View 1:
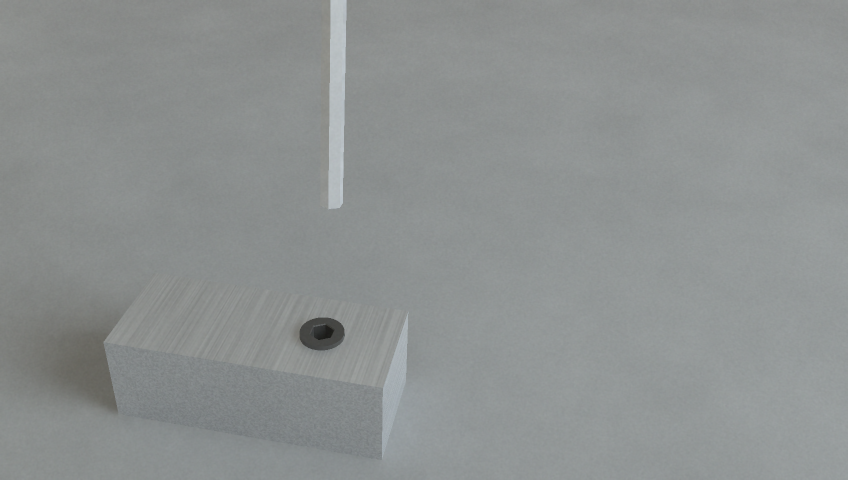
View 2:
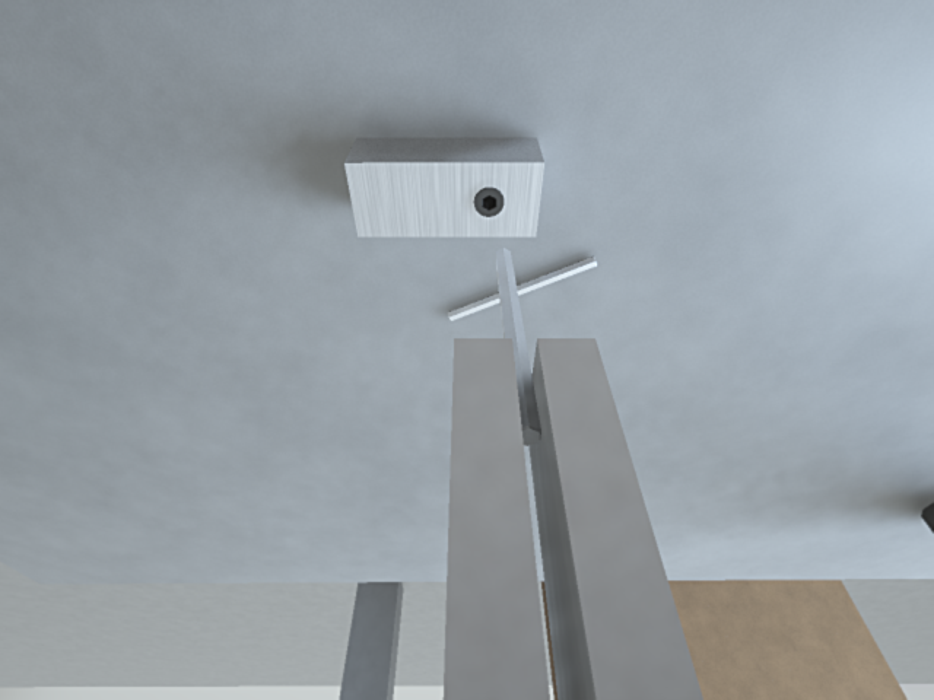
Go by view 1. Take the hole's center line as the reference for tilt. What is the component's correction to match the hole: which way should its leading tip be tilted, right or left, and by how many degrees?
Right, 2 degrees
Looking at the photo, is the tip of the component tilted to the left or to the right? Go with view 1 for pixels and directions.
To the left.
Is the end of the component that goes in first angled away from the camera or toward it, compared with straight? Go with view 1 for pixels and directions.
toward
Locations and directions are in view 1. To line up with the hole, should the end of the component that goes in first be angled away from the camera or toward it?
away
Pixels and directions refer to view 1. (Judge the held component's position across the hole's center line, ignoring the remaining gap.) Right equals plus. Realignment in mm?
-3 mm
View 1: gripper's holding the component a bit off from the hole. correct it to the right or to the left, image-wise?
to the left
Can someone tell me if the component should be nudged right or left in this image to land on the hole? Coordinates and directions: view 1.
It should be nudged left.
